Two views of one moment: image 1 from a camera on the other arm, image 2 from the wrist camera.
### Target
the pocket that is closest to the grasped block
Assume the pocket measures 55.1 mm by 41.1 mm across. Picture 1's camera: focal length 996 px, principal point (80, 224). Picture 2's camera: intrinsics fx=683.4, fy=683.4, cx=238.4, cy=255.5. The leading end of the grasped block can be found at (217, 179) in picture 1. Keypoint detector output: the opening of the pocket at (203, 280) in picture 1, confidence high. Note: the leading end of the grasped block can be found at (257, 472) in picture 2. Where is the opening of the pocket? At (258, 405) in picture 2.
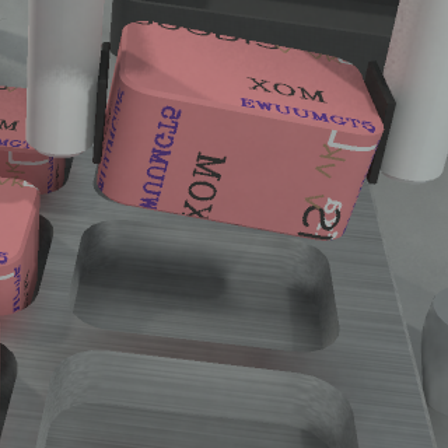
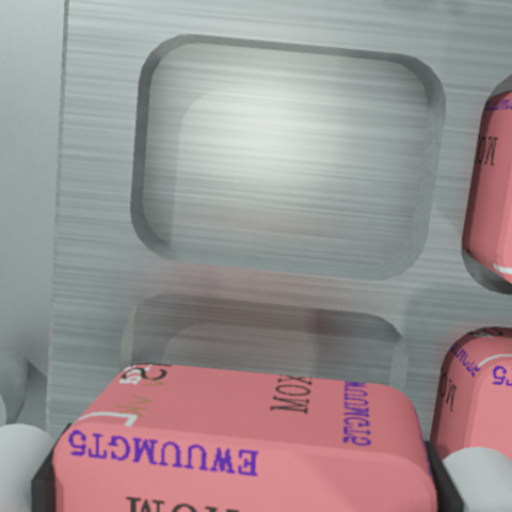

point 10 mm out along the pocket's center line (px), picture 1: (209, 241)
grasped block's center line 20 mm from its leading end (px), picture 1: (243, 89)
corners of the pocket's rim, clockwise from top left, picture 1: (85, 215), (325, 241), (344, 357), (62, 324)
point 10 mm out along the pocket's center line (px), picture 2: (258, 427)
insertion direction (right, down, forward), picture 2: [0.03, -0.19, 0.98]
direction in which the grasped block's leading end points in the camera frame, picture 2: [0.16, -0.19, 0.97]
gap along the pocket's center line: 24.0 mm
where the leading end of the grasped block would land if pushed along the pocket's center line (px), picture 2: (258, 411)
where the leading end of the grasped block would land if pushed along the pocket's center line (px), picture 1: (203, 276)
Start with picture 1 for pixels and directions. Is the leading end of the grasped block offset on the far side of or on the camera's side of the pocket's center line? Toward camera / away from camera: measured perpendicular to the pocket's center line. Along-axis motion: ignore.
far side
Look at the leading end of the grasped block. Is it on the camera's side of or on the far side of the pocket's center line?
far side
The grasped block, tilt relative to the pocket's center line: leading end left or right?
left
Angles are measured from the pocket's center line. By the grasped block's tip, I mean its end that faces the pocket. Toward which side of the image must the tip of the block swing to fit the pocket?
Right
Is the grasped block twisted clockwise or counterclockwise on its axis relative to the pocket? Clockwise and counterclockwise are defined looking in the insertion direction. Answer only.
counterclockwise
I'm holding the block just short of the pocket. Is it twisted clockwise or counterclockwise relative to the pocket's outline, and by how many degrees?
Counterclockwise, 3 degrees.
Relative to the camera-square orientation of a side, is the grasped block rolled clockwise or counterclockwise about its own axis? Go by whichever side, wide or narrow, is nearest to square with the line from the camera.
counterclockwise
